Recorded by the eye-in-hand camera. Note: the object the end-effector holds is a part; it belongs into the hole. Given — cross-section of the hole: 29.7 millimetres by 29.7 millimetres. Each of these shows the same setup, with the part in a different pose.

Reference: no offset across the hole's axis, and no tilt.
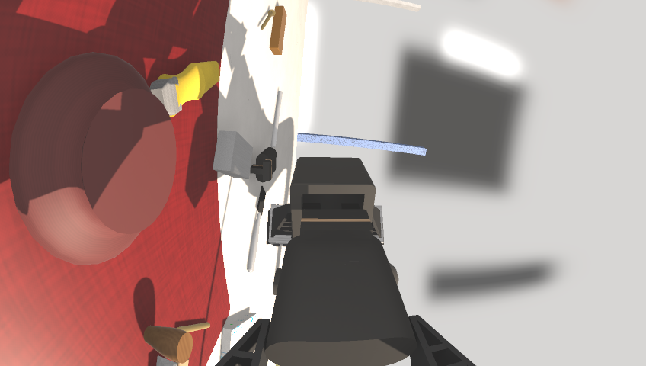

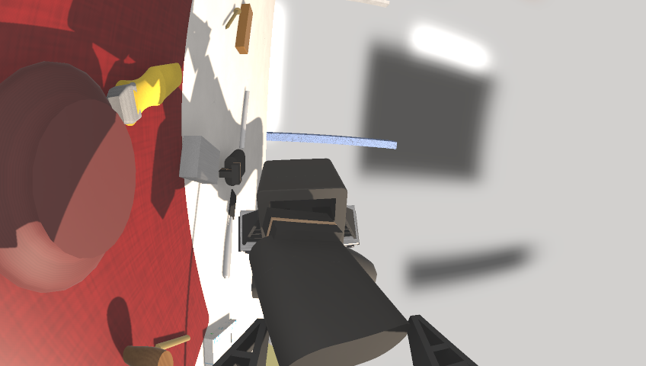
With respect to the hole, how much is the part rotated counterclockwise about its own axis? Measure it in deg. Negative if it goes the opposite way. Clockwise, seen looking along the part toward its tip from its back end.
-18.3

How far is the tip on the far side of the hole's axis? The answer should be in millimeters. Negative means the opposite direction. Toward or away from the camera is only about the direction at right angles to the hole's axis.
-1.3

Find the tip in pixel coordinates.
(289, 235)

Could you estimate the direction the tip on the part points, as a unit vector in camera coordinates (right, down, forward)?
[-0.37, -0.41, 0.83]

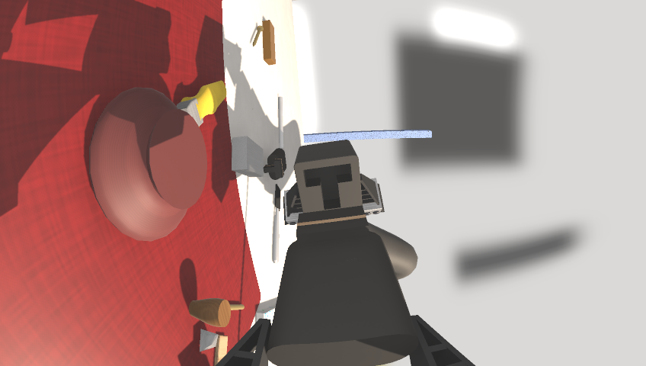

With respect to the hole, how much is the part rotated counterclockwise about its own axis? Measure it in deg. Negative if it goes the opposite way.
0.0

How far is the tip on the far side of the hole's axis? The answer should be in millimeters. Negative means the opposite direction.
-0.3

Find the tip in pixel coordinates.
(333, 233)

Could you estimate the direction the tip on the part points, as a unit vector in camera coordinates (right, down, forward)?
[0.03, -0.41, 0.91]

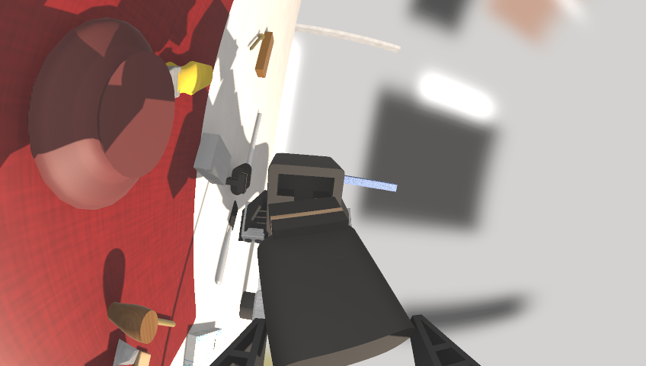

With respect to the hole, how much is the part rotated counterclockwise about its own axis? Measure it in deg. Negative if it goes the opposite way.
5.6

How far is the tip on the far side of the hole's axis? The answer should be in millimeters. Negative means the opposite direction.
0.2

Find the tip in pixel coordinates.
(301, 224)

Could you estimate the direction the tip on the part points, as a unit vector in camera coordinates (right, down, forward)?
[-0.26, -0.52, 0.82]

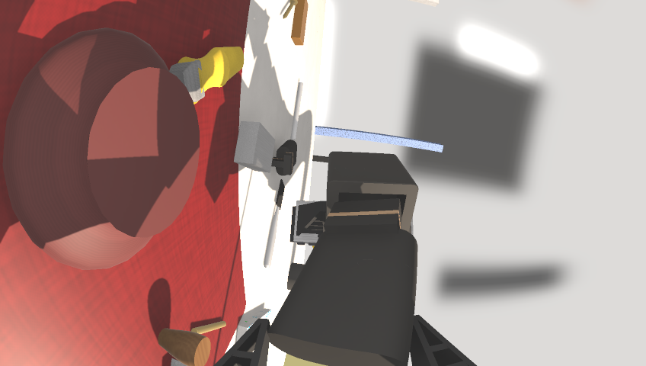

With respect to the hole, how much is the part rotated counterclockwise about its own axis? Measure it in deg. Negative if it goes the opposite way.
16.2

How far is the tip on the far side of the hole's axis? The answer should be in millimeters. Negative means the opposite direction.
-1.8

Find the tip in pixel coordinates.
(371, 224)

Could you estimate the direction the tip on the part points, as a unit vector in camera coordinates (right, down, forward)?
[0.35, -0.52, 0.78]

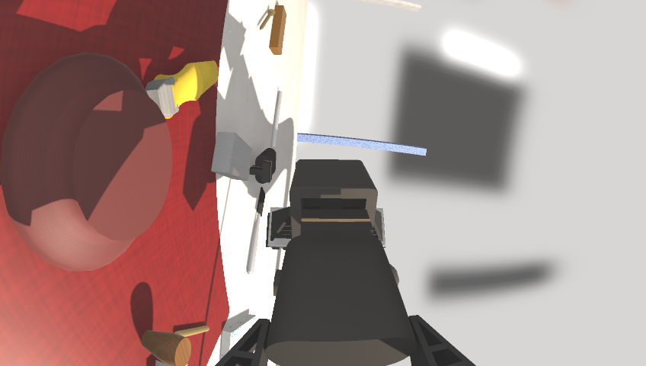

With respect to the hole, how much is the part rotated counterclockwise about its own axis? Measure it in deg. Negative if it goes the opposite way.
0.0

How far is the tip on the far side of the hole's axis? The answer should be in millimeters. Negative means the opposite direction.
-0.1

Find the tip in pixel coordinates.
(333, 233)

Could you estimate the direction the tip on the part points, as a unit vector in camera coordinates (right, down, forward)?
[0.03, -0.41, 0.91]

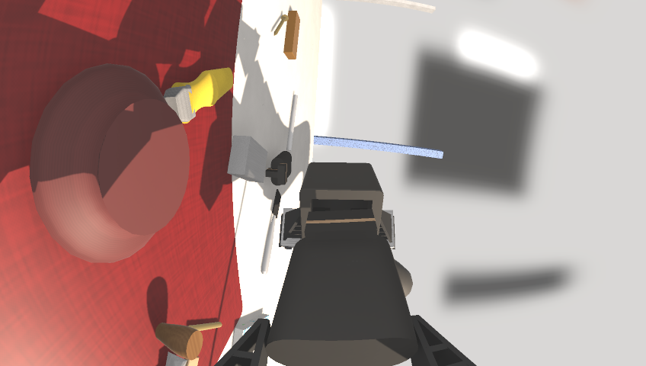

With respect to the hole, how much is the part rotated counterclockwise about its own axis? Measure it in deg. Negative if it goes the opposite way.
4.0

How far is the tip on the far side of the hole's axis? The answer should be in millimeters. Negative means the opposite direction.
-2.5

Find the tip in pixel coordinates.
(341, 234)

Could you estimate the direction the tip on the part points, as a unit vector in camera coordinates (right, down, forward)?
[0.09, -0.40, 0.91]

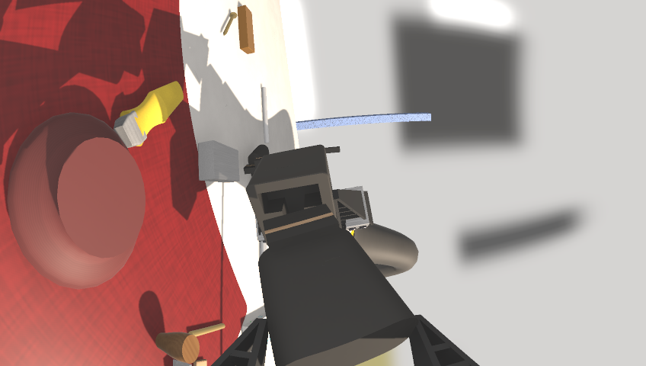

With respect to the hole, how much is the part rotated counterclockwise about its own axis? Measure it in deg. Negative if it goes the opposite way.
-3.3

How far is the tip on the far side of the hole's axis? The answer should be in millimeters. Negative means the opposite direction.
0.4

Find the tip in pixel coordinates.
(299, 235)

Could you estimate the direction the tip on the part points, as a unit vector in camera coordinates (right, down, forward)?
[-0.28, -0.40, 0.87]
